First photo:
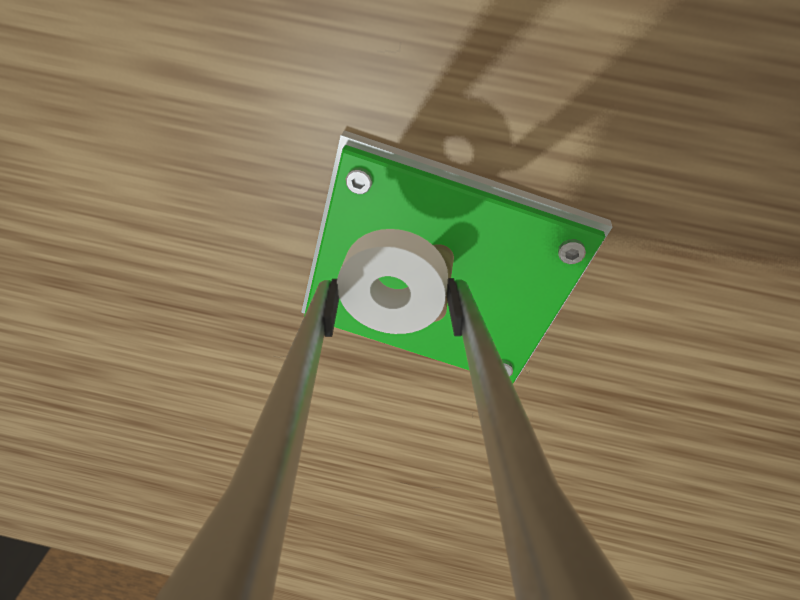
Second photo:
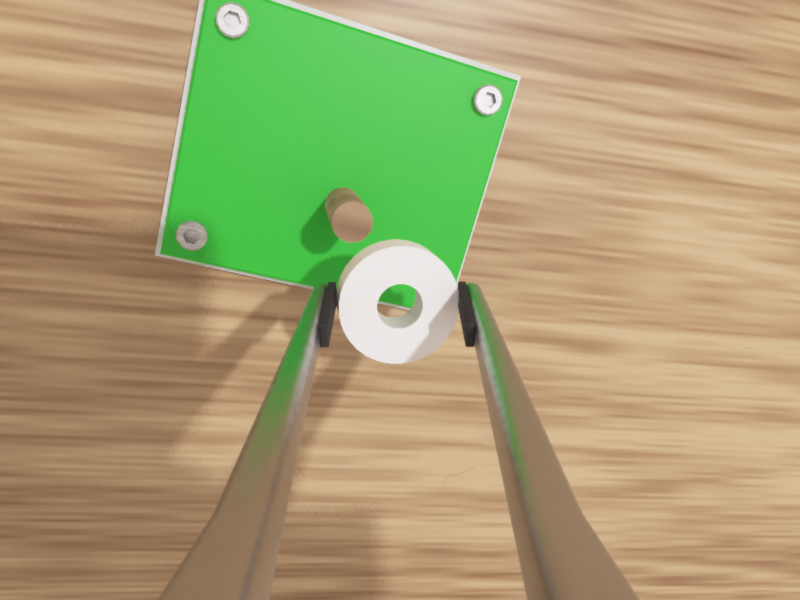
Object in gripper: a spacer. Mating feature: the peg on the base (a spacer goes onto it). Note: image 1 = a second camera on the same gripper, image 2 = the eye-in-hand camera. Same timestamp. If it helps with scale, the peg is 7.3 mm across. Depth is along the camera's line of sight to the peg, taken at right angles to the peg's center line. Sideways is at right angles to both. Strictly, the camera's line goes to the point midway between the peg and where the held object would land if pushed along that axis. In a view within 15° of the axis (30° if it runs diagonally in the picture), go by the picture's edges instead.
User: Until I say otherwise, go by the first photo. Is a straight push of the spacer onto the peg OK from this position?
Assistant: Not yet. Move the spacer 8.3 mm to the right and 11.1 mm further from the camera. Then slide it straight on.
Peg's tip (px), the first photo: (429, 308)
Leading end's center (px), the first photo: (395, 273)
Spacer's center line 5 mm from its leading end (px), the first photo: (391, 289)
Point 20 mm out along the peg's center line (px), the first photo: (417, 376)
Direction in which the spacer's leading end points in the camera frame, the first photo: [0.16, -0.62, 0.77]
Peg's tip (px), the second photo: (352, 222)
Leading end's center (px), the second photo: (393, 296)
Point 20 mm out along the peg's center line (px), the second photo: (366, 247)
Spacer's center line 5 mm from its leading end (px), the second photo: (398, 304)
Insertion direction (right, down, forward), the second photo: [-0.17, -0.30, 0.94]
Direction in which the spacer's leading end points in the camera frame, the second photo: [-0.17, -0.28, 0.95]
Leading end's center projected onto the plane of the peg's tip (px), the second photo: (389, 287)
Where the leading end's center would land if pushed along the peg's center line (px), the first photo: (400, 258)
